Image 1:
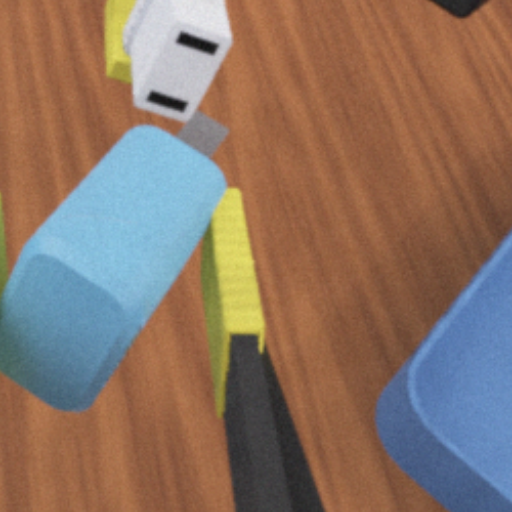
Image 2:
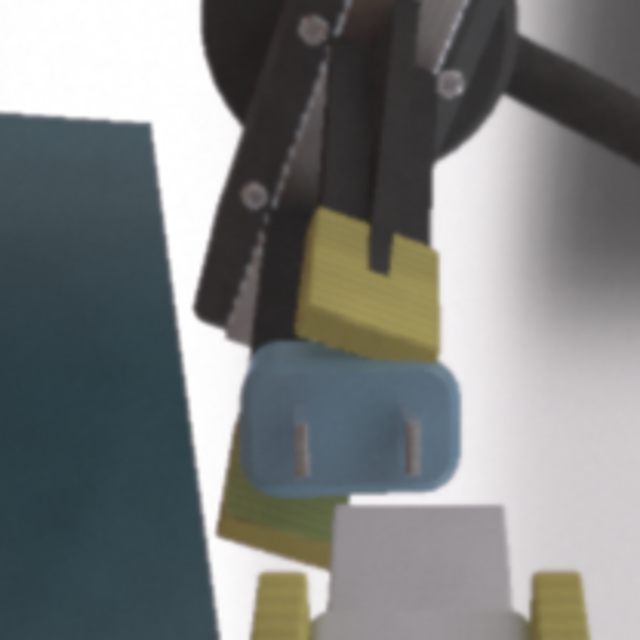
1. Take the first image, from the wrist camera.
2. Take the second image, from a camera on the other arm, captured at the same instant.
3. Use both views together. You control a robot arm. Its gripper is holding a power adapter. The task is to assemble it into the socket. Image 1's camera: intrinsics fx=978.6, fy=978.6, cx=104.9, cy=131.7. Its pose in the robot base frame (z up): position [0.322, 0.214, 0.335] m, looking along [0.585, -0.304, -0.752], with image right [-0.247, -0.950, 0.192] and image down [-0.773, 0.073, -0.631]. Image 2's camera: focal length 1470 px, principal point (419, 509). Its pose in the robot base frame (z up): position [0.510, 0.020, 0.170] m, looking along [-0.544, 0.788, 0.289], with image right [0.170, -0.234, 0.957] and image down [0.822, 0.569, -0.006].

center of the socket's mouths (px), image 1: (182, 73)
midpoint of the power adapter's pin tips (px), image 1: (197, 149)
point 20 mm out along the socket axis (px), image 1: (191, 143)
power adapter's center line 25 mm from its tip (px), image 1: (135, 229)
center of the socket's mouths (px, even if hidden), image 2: (419, 542)
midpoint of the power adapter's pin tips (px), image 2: (357, 449)
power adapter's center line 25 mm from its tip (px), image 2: (349, 421)
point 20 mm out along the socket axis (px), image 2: (419, 439)
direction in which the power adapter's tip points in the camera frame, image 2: [0.08, 0.19, -0.98]
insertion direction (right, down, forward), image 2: [0.00, 0.61, -0.79]
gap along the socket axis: 10.5 mm
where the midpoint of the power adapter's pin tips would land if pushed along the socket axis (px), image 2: (354, 505)
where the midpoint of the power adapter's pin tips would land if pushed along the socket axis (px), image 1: (192, 113)
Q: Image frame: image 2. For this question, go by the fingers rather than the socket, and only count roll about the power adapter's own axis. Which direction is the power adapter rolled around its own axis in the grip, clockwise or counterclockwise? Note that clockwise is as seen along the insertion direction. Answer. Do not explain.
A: clockwise
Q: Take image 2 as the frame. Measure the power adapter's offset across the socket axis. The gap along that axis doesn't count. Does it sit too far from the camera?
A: No.
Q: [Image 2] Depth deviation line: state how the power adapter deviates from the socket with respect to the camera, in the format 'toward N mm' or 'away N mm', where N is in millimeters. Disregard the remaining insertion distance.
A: toward 4.9 mm
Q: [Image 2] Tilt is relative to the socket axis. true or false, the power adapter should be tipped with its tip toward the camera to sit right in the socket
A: false
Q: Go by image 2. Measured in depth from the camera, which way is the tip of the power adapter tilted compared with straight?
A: Toward the camera
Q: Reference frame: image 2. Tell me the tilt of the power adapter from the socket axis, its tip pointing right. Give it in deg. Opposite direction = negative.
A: 4
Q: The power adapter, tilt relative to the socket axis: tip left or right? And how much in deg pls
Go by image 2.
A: right, 4°
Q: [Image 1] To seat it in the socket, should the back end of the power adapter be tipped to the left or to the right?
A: right
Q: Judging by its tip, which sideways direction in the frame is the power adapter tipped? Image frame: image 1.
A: Right
